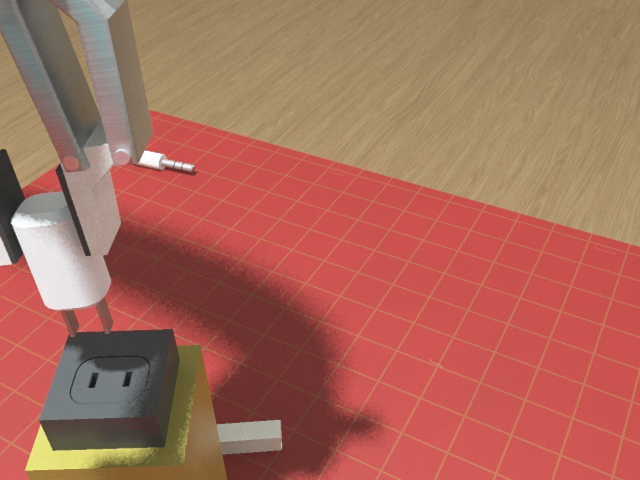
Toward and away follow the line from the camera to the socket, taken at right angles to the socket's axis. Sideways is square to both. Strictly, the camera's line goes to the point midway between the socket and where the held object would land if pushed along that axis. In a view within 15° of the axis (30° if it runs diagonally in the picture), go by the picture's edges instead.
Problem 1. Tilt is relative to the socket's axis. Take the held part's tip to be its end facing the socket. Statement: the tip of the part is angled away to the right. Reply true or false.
true
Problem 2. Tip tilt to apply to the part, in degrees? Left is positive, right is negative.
+2°
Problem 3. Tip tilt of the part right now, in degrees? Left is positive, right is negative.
-2°
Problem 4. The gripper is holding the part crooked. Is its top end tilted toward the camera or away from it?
away
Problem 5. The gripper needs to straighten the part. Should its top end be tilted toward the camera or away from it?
toward
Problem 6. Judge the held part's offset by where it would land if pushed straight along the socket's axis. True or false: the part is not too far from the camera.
False
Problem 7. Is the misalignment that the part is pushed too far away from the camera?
Yes
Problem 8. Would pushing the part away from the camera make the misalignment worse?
Yes
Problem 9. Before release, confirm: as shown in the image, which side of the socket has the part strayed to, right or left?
Left
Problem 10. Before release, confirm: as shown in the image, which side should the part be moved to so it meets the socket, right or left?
Right
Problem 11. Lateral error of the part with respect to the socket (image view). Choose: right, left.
Left
